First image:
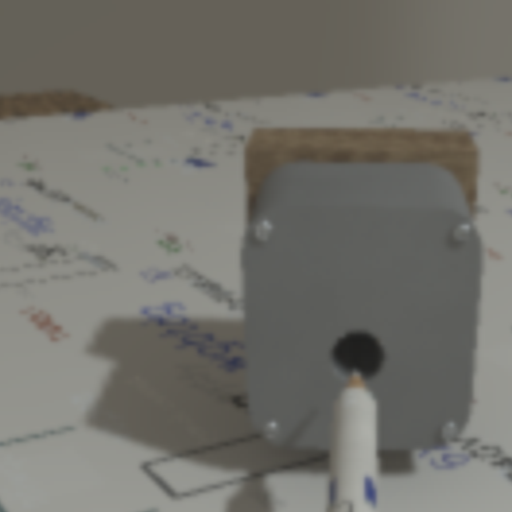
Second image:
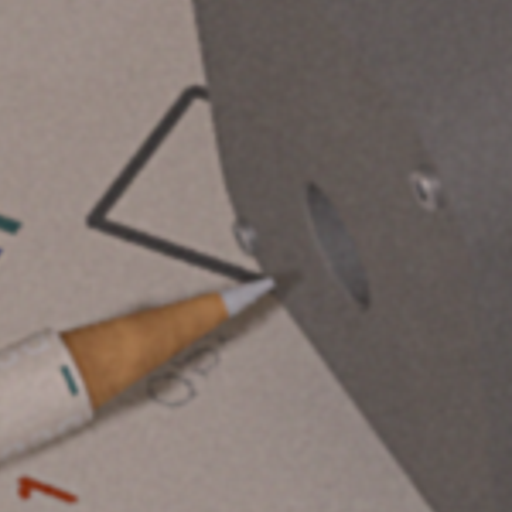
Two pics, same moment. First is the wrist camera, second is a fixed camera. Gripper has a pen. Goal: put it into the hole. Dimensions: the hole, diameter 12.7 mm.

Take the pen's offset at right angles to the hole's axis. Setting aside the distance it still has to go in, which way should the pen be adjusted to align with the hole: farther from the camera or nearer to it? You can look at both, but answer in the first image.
Nearer
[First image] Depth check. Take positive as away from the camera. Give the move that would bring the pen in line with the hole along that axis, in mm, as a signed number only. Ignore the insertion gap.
-1.3
